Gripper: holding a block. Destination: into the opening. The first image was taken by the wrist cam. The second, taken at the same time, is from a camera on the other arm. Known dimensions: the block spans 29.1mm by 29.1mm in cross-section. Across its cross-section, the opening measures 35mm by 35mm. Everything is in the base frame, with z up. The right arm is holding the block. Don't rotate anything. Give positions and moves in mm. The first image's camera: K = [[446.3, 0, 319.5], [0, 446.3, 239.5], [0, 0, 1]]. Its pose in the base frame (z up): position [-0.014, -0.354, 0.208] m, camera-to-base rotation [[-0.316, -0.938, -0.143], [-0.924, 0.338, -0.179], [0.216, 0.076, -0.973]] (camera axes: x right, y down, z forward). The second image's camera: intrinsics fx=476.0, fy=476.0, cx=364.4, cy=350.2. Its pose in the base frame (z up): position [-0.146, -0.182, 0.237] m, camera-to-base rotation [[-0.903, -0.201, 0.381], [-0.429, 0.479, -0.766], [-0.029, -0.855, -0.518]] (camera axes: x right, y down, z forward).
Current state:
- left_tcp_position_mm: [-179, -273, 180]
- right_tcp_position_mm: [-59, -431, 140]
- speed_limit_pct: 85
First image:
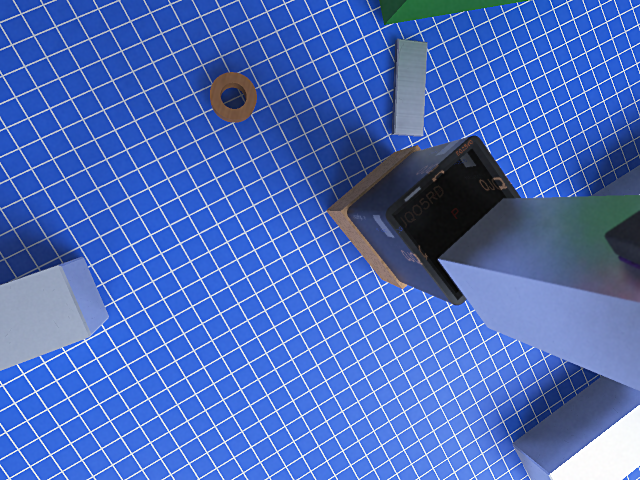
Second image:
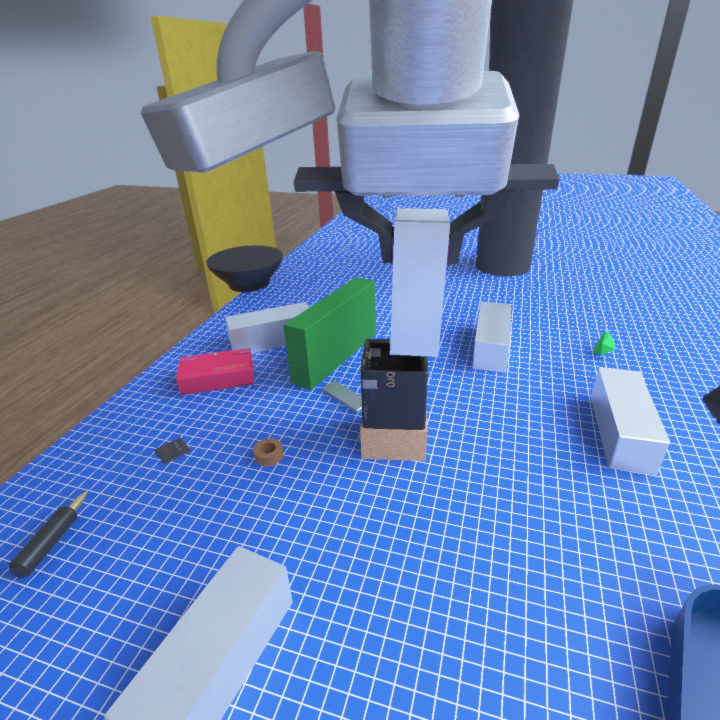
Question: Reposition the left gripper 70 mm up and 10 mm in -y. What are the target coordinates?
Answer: [-179, -283, 250]

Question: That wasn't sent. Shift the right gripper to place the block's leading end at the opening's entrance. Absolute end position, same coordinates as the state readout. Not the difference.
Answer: [-46, -432, 129]
